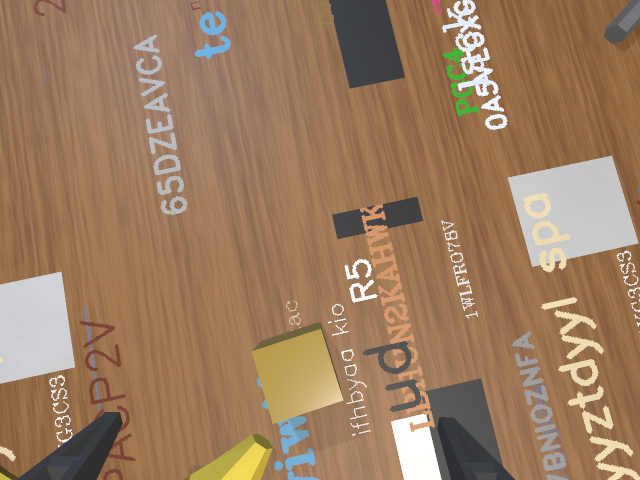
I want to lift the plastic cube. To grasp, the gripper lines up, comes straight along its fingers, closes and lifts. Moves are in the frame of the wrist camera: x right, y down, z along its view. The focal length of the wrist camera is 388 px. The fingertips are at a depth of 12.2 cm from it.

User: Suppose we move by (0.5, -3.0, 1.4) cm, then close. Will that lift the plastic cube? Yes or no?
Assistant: No
